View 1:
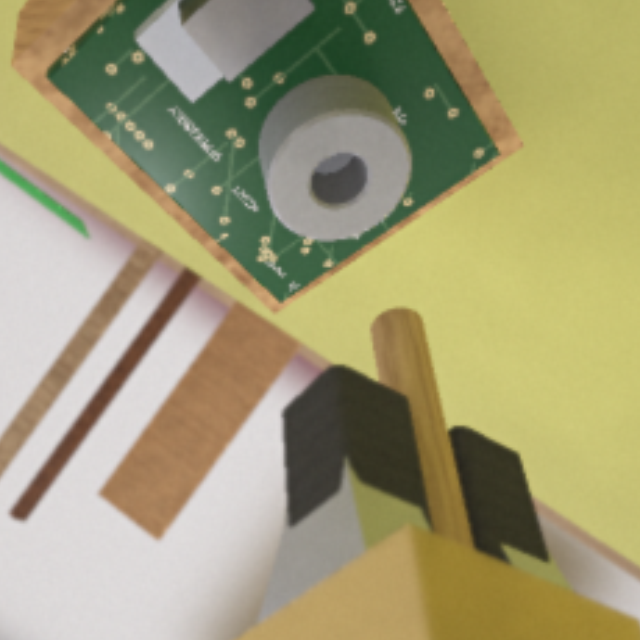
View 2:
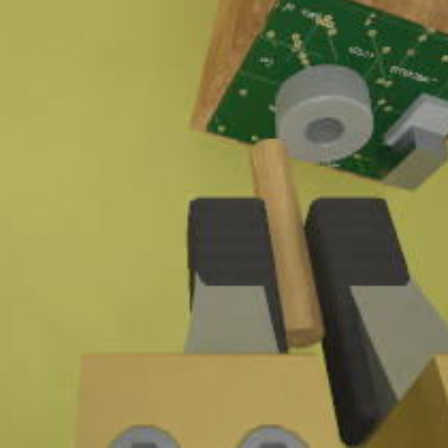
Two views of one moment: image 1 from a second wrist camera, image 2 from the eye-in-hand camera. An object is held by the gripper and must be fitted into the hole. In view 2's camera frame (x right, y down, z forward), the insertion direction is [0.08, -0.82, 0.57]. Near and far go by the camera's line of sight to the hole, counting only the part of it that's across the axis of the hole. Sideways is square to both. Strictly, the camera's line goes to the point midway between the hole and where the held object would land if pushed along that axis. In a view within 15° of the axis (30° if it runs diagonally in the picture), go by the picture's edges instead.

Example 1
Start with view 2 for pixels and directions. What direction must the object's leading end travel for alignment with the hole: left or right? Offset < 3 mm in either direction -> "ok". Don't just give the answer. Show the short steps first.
Tip at (267, 150), hole at (324, 132)
Gap along the axis ≈ 9.9 mm
Pushed straight in, it lands at (265, 100)
Its miss has a component of 56.0 px left
Scale that way ≈ 6.92 px/mm
Offset = 56.0 / 6.92 = 8.1 mm
Final answer: Right
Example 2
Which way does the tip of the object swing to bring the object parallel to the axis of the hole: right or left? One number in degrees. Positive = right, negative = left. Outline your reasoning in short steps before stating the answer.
Tip at (267, 150)
20 mm back along its center line: (288, 270)
If it were straight, that would be at (273, 276)
The difference has a component of 15.9 px right
At about 8.71 px/mm, that's 15.9 / 8.71 = 1.8 mm
Its rear end leans asin(1.8 / 20) = 5° that way, so its tip points left
Final answer: 5
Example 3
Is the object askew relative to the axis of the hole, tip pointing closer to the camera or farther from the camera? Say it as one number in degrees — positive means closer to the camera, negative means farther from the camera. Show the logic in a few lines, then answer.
If it were straight, the object would be seen about 47° from end-on
It's seen about 45° from end-on
Its rear end leans 47 - 45 = 2° closer to the camera, so its tip points farther from the camera
Final answer: -2
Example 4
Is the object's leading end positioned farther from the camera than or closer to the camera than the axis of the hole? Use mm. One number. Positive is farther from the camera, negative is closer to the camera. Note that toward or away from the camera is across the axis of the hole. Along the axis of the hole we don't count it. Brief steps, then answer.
View 2: tip at (267, 150), hole at (324, 132)
View 1: tip at (396, 324), hole at (340, 181)
Let g be the gap along the axis, d the offset away from view 2's camera, and s the offset to the right in view 2
s ≈ -8.1 mm
In view 2 it looks 1.2 mm out along the axis: 0.72 g + 0.69 d + 0.04 s = 1.2
In view 1 it looks 15.0 mm out along the axis: 0.57 g - 0.62 d - 0.55 s = 15.0
Solving: g = 9.8 mm, d = -8.0 mm
Final answer: -8.0
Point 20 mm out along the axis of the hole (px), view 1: (385, 314)
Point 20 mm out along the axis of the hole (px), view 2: (337, 240)
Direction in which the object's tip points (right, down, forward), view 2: [0.00, -0.78, 0.63]
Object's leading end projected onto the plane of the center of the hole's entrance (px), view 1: (375, 264)
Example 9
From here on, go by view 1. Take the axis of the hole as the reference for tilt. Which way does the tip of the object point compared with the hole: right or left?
Right
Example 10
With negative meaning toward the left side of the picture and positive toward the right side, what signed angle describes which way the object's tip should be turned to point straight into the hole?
-6°
